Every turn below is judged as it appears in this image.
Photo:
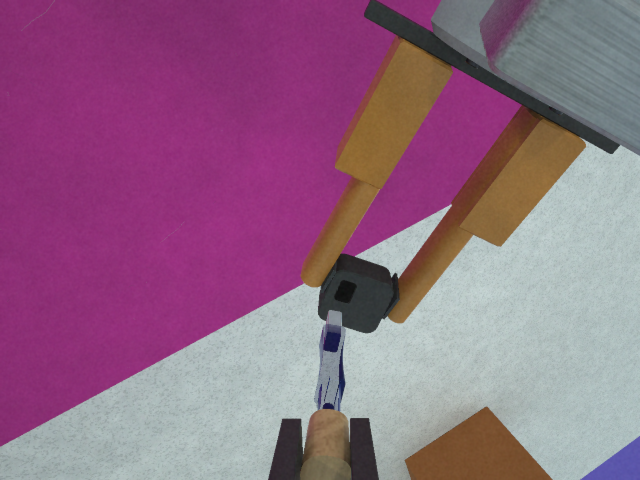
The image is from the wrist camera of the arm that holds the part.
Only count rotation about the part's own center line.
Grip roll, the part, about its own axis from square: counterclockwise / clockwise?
clockwise
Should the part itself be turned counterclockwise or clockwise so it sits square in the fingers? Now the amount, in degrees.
counterclockwise, 12 deg
